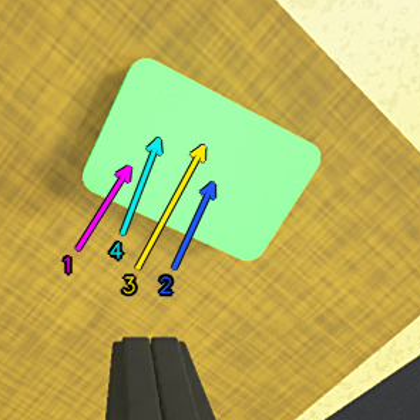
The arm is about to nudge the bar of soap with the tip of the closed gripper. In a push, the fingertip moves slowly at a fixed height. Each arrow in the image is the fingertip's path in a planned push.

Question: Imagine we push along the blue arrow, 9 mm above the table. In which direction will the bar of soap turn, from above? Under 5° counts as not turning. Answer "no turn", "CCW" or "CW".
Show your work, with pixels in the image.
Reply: The push goes from [174, 267] to [212, 184].
In the image, it goes mostly up.
The center of mass is at [195, 162].
The push's line passes right of the center of mass.
Pushing up, right of the center of mass, turns it counterclockwise.
Answer: CCW
